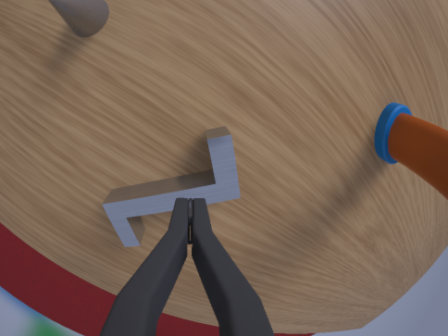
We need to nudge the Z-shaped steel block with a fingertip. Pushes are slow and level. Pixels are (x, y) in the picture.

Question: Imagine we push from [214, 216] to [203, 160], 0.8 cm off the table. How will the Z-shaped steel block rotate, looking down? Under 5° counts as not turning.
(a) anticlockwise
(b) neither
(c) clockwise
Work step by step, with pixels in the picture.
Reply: In the picture, it goes mostly up.
The center of mass is at [169, 193].
The push's line passes right of the center of mass.
Pushing up, right of the center of mass, turns it counterclockwise.
Answer: a
